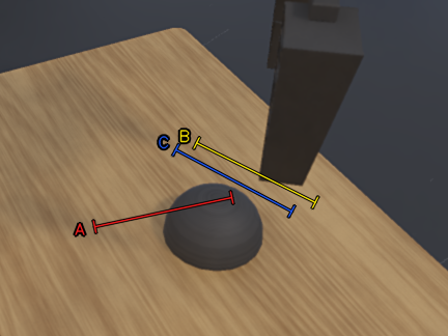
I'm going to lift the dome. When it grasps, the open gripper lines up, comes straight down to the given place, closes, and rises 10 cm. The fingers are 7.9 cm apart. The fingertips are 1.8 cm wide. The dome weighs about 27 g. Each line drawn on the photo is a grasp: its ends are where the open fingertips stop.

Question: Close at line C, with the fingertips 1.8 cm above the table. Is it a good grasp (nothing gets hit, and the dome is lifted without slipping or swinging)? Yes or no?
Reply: No
